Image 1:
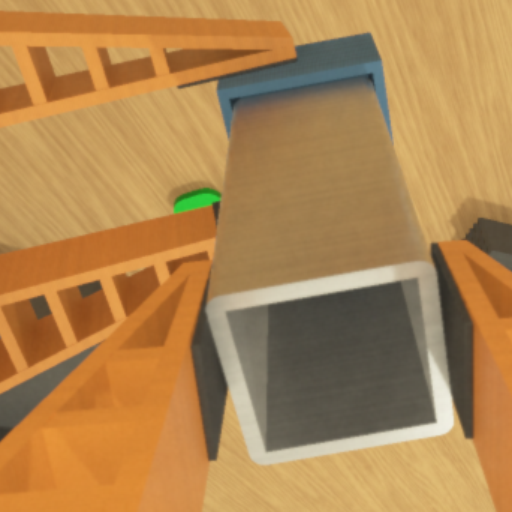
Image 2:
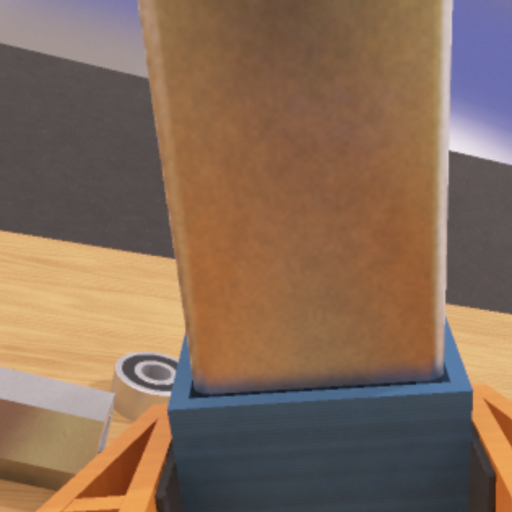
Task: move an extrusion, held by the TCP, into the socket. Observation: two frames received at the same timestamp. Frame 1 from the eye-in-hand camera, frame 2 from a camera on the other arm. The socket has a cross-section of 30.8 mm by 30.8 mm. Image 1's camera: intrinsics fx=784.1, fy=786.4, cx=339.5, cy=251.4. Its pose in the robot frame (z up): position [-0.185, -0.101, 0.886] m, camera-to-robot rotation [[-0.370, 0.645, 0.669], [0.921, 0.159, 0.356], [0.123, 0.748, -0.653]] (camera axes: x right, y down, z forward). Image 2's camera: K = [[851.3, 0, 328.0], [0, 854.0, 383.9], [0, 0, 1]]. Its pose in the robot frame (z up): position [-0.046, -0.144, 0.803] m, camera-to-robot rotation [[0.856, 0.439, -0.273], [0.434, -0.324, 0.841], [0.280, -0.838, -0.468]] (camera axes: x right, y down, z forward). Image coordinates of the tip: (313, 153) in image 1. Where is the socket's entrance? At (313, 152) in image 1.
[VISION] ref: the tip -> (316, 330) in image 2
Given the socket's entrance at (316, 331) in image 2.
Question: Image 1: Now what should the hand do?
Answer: It's lined up and straight, so push it straight in.
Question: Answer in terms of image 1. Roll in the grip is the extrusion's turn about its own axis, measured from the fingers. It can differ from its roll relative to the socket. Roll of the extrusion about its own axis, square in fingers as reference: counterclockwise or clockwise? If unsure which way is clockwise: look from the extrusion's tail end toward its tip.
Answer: counterclockwise
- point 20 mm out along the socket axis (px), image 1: (318, 192)
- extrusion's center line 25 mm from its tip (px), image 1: (319, 203)
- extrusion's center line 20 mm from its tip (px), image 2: (306, 181)
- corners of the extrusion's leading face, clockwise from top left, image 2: (211, 291), (414, 278), (446, 379), (192, 395)
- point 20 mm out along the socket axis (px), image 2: (306, 183)
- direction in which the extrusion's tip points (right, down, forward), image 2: [0.05, 0.86, 0.50]
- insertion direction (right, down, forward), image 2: [0.05, 0.86, 0.50]
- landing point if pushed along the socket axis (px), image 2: (316, 331)
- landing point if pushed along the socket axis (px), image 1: (313, 152)
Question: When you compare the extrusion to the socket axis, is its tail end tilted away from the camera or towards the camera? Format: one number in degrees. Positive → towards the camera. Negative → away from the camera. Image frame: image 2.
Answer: 0
